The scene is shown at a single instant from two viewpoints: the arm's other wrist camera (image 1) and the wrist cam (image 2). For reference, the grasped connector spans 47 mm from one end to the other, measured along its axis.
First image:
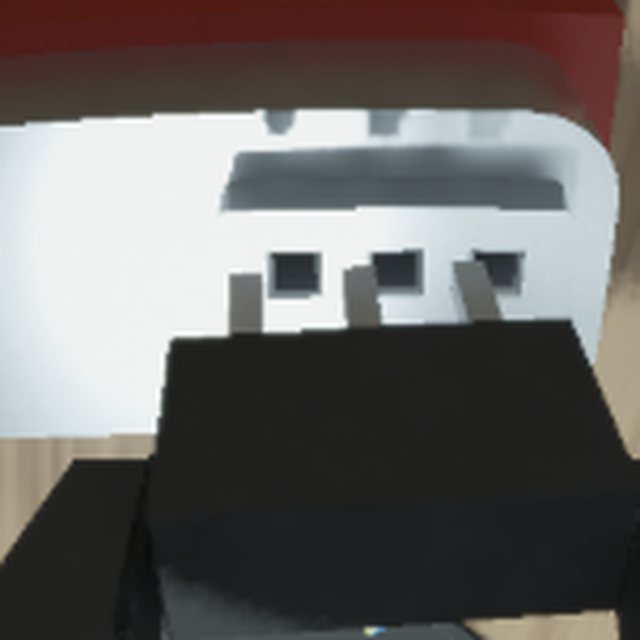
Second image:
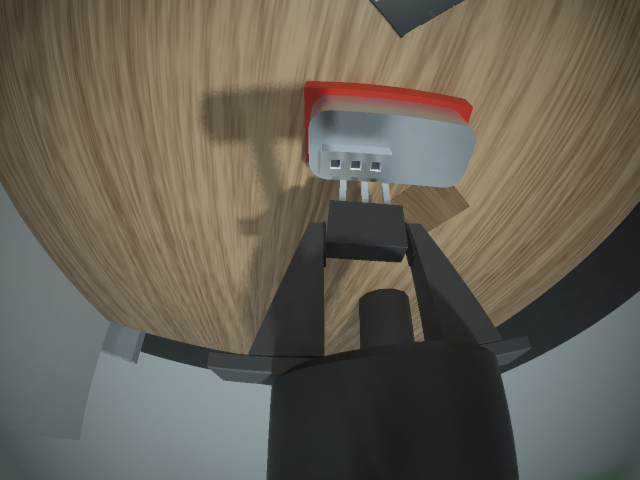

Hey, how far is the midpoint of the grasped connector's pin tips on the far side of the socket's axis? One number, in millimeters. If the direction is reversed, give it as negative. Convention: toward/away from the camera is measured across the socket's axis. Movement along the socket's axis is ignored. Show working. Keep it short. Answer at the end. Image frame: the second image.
The second image: tip at (364, 183), socket at (355, 165)
The first image: tip at (357, 280), socket at (395, 273)
Let g be the gap along the axis, d the offset away from the second image's camera, and s the offset to the right in the second image
s ≈ 3.5 mm
In the second image it looks 11.0 mm out along the axis: 0.57 g + 0.82 d - 0.02 s = 11.0
In the first image it looks 0.4 mm out along the axis: 0.52 g - 0.85 d + 0.09 s = 0.4
Solving: g = 10.4 mm, d = 6.3 mm
So: 6.3
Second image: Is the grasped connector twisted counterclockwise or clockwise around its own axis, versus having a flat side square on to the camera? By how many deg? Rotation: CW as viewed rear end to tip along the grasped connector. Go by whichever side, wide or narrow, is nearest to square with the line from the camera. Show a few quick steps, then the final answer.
Across its tip, its midline runs from (340, 182) to (387, 185)
Square to the camera, that would run from (340, 184) to (388, 183)
So it's rolled about 8° clockwise
So: Clockwise, 8 deg
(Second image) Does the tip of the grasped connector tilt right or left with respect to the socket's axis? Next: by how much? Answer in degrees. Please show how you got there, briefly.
Tip at (364, 183)
30 mm back along its center line: (365, 224)
If it were straight, that would be at (368, 221)
The difference has a component of 3.5 px left
At about 2.02 px/mm, that's 3.5 / 2.02 = 1.7 mm
Its rear end leans asin(1.7 / 30) = 3° that way, so its tip points right
So: Right, 3 deg
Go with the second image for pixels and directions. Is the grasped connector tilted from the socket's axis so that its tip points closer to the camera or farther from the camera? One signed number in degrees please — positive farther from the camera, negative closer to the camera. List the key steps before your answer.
If it were straight, the grasped connector would be seen about 39° from end-on
It's seen about 42° from end-on
Its rear end leans 42 - 39 = 3° farther from the camera, so its tip points closer to the camera
So: -3
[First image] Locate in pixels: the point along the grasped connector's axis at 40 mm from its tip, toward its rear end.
(390, 509)
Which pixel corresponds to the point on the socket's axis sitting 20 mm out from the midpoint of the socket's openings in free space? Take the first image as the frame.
(404, 370)
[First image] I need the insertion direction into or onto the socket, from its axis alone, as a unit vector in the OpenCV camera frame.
[-0.04, -0.70, 0.71]
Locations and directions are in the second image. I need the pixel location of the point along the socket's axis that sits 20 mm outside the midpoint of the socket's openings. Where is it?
(358, 186)
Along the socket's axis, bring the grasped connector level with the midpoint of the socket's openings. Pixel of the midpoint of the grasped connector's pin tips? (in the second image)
(362, 173)
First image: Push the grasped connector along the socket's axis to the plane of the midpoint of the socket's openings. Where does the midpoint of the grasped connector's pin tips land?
(356, 234)
